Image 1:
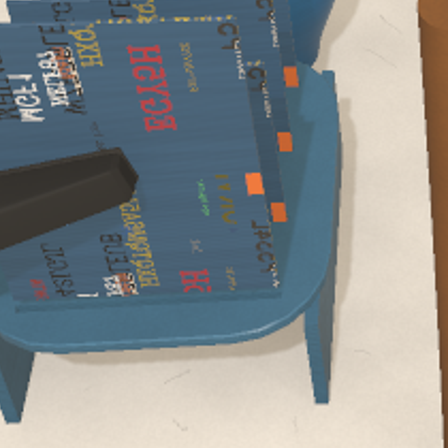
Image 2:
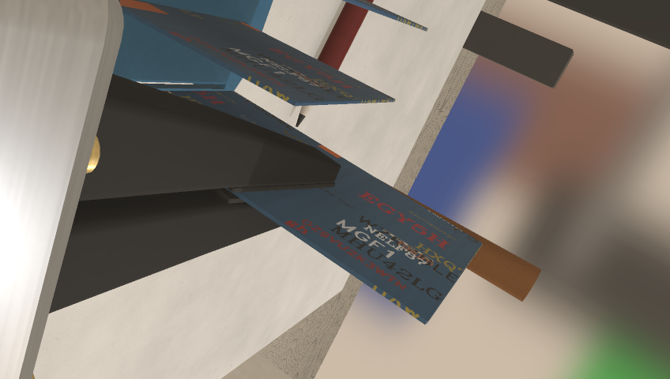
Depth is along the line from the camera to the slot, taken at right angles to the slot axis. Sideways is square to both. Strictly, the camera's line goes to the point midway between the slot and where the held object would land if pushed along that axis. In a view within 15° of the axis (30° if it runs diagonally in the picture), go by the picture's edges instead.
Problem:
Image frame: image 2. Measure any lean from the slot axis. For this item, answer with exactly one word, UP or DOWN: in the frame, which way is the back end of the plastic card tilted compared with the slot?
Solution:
DOWN
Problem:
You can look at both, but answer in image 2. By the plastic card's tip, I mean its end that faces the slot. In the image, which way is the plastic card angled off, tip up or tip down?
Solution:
Tip up
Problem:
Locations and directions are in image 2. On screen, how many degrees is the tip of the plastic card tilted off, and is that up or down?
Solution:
1.9°, up
